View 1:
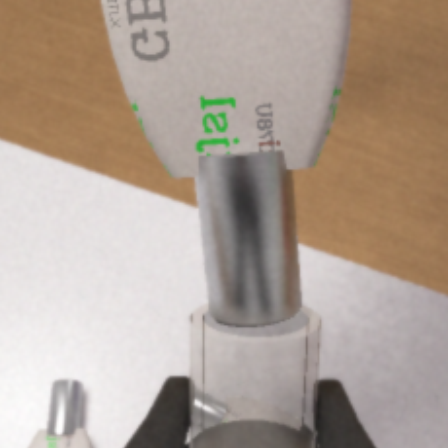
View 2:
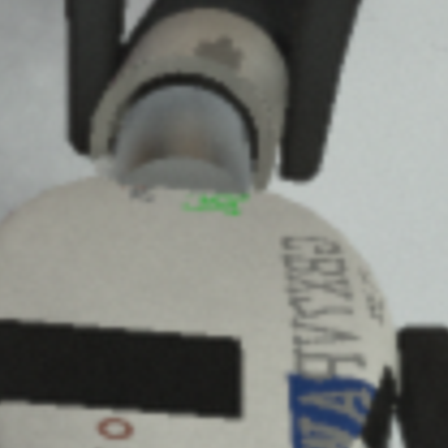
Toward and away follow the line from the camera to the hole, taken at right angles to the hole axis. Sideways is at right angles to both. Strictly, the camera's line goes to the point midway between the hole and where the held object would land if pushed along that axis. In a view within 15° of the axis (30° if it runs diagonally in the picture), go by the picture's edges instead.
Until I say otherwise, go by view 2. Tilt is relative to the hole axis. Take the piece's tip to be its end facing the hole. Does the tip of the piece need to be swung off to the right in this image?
Yes.
